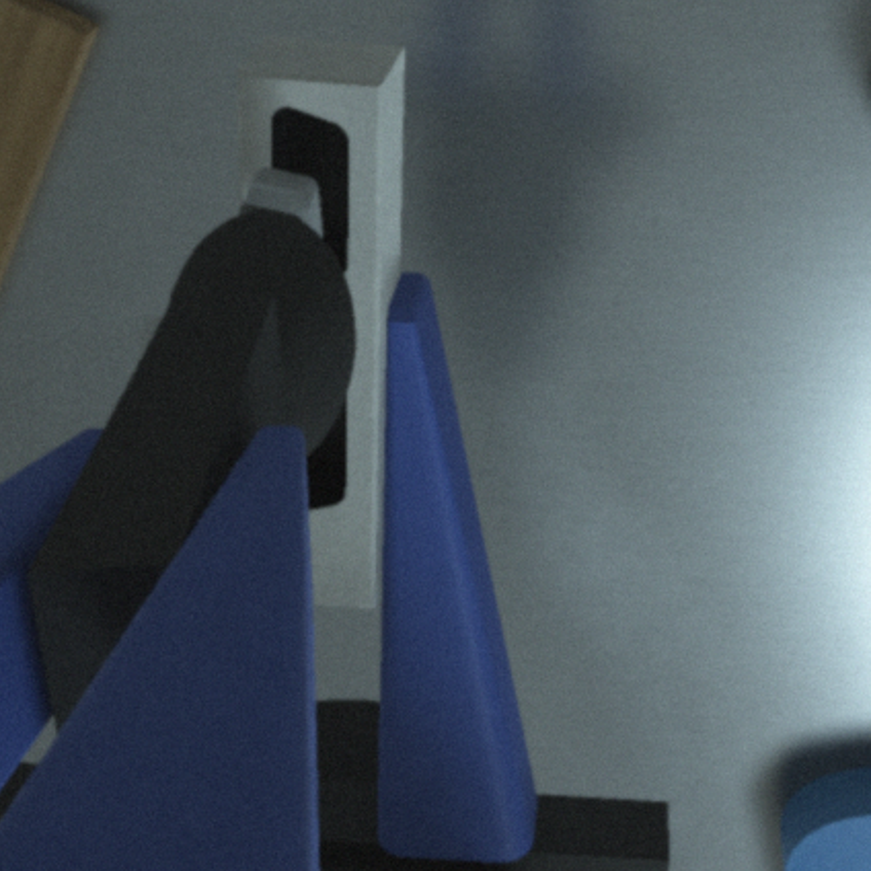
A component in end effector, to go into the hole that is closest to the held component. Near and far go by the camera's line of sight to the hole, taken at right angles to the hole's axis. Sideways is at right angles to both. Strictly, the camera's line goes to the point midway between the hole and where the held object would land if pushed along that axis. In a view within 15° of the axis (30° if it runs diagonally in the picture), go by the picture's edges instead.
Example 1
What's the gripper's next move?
Swing the component's tail end 3.9° to the left and 3.7° away from the viewer, pivoting on its leading end. Twist it 5.0° clockwise, as seen from its tail end. Shift the component 1.4 mm to the left and 2.5 mm toward the viewer. Then slide it straight in.
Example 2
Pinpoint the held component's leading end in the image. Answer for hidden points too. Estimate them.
(296, 248)
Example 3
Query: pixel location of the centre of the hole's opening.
(310, 201)
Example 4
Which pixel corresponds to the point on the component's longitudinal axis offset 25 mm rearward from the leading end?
(262, 341)
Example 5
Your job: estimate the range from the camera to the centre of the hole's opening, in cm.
18.3 cm
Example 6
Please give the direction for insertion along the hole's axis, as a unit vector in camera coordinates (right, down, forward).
[-0.01, -0.35, 0.94]
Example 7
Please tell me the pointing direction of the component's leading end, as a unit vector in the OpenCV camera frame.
[-0.10, -0.33, 0.94]
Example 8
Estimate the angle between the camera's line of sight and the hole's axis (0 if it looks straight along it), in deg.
25.5°
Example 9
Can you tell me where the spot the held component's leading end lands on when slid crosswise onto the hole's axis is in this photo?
(295, 226)
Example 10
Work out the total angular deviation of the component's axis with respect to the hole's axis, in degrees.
5.4°
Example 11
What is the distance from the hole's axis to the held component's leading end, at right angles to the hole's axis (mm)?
2.9 mm
